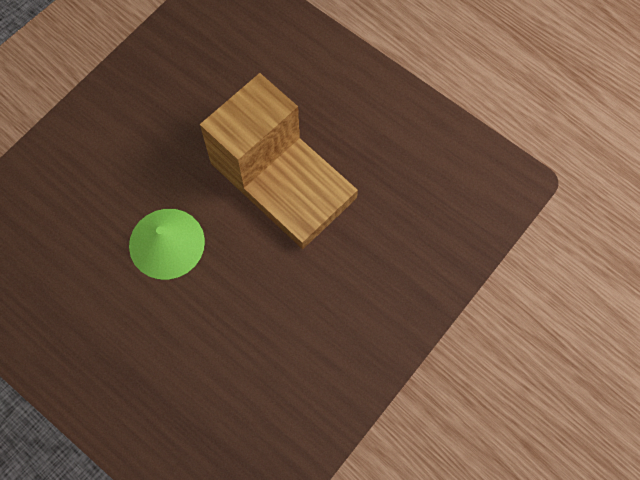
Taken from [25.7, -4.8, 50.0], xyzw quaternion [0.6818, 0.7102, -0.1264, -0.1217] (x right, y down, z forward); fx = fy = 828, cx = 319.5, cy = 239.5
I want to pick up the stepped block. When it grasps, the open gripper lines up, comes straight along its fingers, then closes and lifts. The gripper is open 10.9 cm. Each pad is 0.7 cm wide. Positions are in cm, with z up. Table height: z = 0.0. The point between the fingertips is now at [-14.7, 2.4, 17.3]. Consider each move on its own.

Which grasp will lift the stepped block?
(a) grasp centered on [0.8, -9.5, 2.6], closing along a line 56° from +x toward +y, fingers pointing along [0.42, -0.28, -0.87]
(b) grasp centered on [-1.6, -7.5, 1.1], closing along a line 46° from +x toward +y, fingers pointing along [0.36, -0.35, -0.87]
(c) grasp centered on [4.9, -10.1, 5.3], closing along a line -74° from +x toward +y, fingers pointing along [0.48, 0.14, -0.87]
(a)
